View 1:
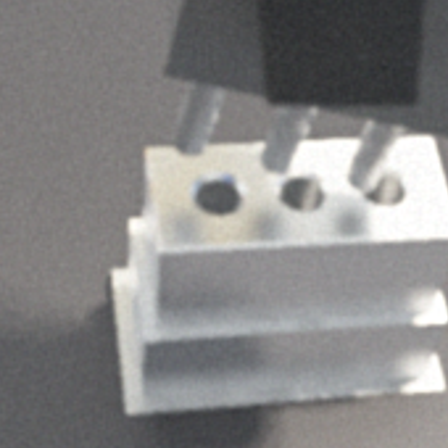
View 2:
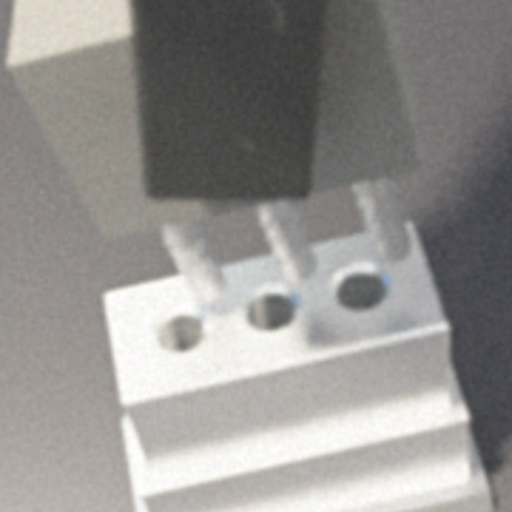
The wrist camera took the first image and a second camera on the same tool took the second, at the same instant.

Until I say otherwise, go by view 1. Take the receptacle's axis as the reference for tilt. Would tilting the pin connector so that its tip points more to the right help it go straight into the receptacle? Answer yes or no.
yes

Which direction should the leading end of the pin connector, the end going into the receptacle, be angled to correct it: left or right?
right

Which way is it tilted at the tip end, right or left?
left

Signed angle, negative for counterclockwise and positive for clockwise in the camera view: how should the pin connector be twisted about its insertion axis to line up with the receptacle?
-10°

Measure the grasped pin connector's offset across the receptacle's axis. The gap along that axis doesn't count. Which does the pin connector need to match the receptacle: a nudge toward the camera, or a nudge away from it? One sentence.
It needs a nudge away from the camera.

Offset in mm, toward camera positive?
1.3 mm

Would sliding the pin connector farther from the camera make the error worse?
No

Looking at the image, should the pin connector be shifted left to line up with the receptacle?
No

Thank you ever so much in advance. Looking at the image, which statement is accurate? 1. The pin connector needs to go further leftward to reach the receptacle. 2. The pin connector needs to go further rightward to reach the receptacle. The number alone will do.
2
